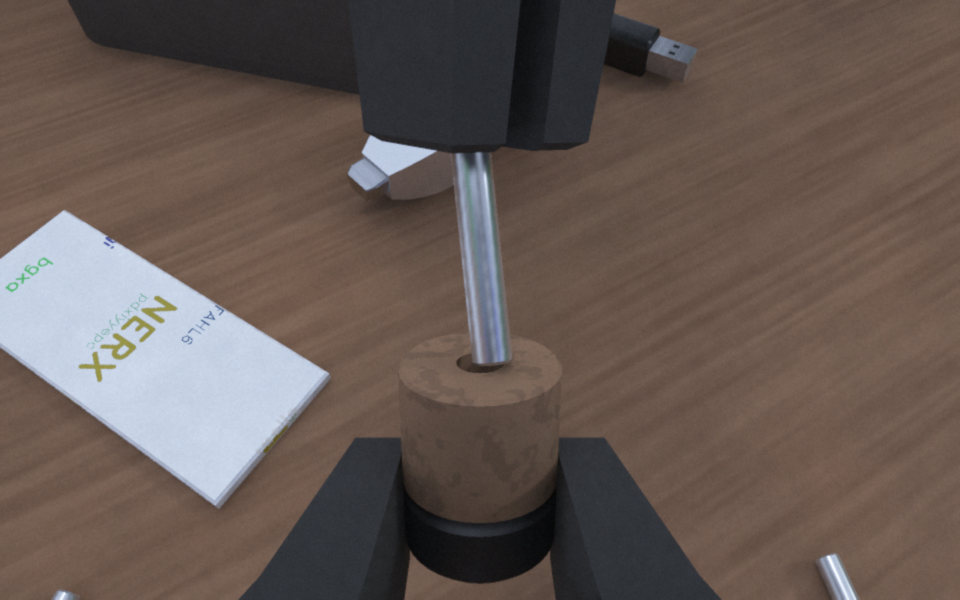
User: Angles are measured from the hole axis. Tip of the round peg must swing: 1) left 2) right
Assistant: 1
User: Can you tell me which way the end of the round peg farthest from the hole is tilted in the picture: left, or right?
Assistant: Left
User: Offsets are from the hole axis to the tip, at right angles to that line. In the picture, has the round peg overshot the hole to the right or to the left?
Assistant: It has overshot to the right.
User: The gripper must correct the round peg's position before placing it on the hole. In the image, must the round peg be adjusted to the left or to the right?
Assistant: To the left
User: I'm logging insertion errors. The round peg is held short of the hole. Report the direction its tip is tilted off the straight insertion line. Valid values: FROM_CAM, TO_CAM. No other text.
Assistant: TO_CAM
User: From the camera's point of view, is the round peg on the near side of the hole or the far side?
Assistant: The near side.
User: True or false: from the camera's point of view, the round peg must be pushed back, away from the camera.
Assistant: True
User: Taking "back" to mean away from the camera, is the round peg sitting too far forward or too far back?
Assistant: too far forward
